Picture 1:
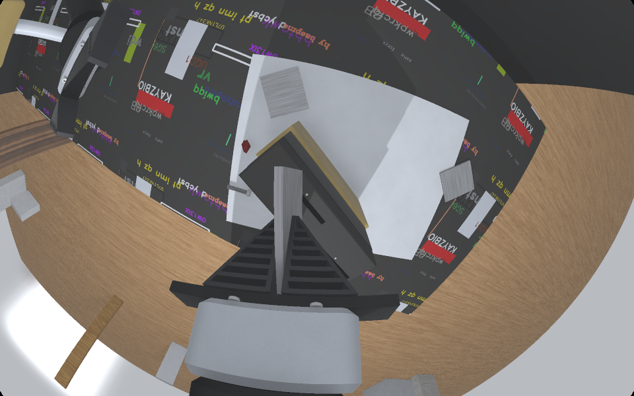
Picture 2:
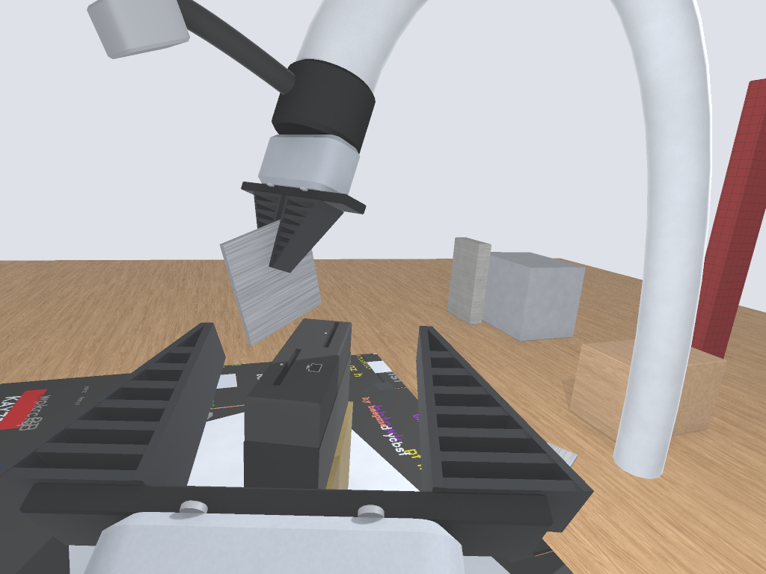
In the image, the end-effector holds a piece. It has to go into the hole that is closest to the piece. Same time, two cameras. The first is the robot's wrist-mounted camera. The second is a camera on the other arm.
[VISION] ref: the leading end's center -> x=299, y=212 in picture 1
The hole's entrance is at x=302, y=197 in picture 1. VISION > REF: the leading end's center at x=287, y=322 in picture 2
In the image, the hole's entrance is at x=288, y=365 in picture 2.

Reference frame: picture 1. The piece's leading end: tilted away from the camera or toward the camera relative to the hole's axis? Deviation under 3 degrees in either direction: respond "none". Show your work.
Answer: Leading end at x=299, y=212
50 mm back along its center line: x=287, y=226
If it were straight, that would be at x=292, y=251
The difference has a component of 21.1 px toward the camera
At about 1.51 px/mm, that's 21.1 / 1.51 = 14.0 mm
Its tail end leans asin(14.0 / 50) = 16° that way, so its leading end points away from the camera
So: away
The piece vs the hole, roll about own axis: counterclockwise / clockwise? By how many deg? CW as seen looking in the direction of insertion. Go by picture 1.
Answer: clockwise, 37 degrees
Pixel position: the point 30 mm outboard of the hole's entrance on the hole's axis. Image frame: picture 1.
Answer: x=299, y=212
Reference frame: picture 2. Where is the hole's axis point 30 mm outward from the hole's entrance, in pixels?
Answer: x=289, y=326
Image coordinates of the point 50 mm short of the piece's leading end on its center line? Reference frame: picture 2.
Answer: x=272, y=258
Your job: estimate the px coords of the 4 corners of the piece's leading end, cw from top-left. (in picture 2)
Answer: x=248, y=344, x=318, y=302, x=321, y=303, x=252, y=346
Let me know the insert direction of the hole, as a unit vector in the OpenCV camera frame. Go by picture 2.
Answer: [-0.06, 0.97, 0.25]
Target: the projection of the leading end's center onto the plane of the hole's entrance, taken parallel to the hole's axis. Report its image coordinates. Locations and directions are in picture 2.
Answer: x=286, y=365
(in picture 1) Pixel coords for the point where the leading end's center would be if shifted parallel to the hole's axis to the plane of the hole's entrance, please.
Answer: x=302, y=196
